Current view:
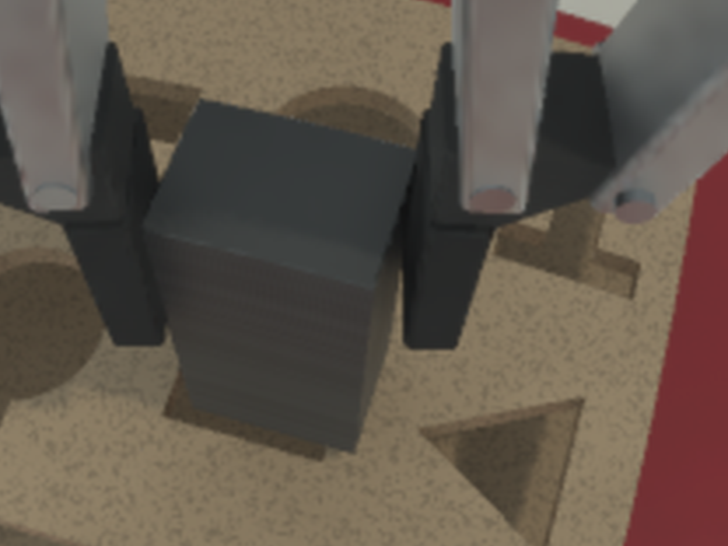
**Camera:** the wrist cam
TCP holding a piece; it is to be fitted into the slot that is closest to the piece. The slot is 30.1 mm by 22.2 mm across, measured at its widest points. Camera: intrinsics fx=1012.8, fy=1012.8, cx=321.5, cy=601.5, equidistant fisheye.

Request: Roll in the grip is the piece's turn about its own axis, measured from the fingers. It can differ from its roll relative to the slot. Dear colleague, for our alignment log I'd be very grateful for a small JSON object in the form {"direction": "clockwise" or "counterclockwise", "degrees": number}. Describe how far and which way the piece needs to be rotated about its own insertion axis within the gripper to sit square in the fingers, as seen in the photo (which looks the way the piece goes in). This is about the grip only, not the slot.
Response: {"direction": "counterclockwise", "degrees": 16}
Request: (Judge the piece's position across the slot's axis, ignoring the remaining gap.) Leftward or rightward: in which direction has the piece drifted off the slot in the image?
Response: Rightward
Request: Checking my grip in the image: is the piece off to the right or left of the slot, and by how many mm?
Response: Right, 5.6 mm
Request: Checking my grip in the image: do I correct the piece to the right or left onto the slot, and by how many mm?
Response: Left, 5.6 mm
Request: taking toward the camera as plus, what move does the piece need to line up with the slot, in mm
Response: -1.7 mm
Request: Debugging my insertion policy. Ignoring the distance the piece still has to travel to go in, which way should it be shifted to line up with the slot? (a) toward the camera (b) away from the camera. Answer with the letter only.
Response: b
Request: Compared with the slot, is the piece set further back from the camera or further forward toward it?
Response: Further forward
